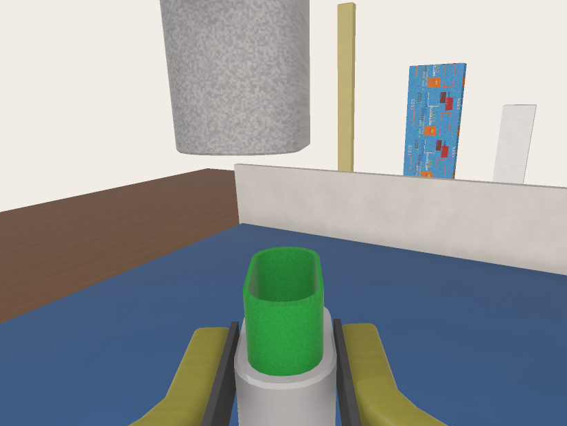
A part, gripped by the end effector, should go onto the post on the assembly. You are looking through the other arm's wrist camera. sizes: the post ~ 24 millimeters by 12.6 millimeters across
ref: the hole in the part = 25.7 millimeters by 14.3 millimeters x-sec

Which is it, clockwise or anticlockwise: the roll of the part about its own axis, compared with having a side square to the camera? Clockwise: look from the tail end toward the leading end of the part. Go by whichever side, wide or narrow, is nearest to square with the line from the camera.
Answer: clockwise
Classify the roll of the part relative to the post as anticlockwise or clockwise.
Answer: clockwise
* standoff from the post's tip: 20.3 mm
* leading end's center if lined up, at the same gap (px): (280, 149)
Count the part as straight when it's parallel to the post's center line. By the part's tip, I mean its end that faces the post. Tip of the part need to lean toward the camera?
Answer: No
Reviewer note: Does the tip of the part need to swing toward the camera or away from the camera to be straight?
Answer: The tip needs to swing 2° away from the camera.
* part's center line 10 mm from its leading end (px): (247, 78)
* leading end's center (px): (251, 147)
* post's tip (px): (284, 271)
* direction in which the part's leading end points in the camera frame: [0.00, 0.95, 0.32]
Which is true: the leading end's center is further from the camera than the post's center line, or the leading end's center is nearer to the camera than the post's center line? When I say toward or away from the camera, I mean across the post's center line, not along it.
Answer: further
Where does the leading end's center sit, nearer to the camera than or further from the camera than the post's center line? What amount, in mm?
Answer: 3.0 mm further
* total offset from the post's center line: 5.4 mm
